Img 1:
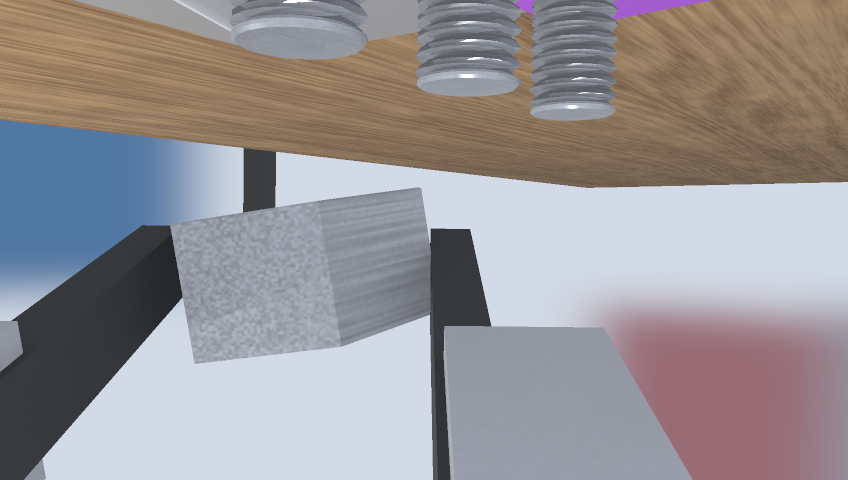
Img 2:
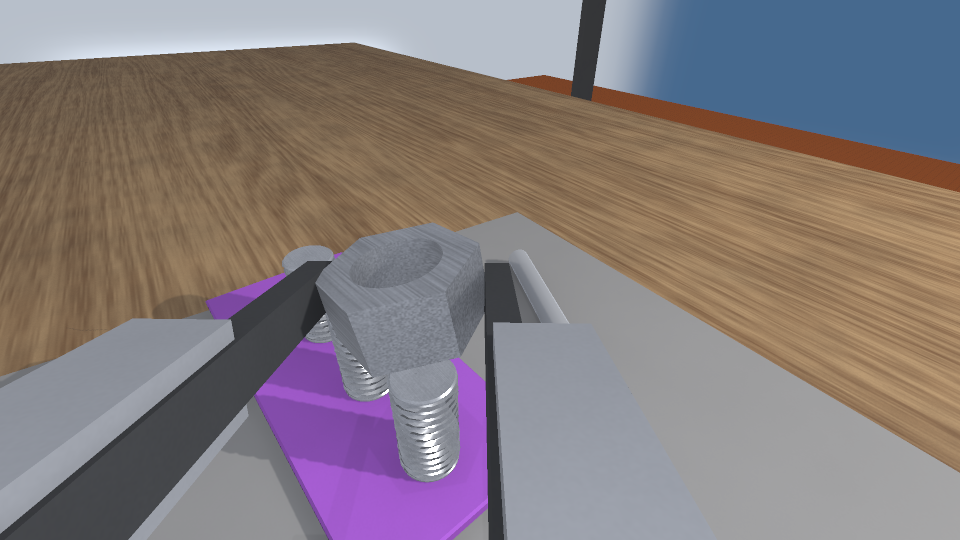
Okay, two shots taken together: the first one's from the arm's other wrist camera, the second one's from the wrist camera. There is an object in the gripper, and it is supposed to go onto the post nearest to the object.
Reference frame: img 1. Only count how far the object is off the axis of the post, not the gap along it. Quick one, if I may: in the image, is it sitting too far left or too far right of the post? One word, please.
left
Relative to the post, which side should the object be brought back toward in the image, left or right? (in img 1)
Right
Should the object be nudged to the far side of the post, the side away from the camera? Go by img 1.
Yes
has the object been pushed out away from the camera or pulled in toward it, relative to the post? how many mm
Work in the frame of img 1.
pulled in toward the camera, 5.3 mm
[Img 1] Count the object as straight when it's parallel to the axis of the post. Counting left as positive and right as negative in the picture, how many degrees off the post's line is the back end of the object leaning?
-10°
